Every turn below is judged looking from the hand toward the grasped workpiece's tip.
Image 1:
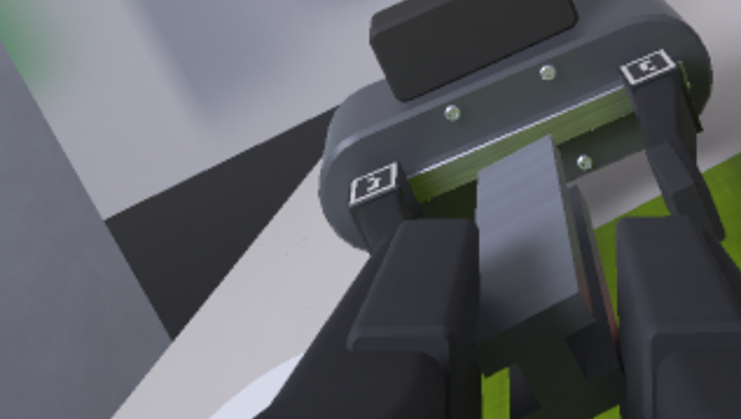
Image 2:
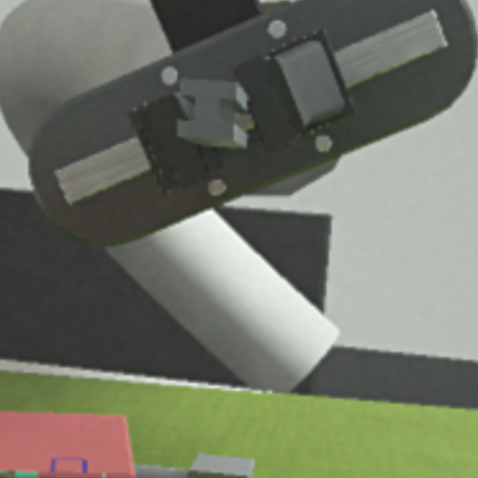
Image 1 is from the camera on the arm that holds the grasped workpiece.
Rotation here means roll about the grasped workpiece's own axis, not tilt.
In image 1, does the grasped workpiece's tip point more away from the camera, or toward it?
away
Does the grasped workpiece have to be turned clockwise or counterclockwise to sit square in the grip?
clockwise
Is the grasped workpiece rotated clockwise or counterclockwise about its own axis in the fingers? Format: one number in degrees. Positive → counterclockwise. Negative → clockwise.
26
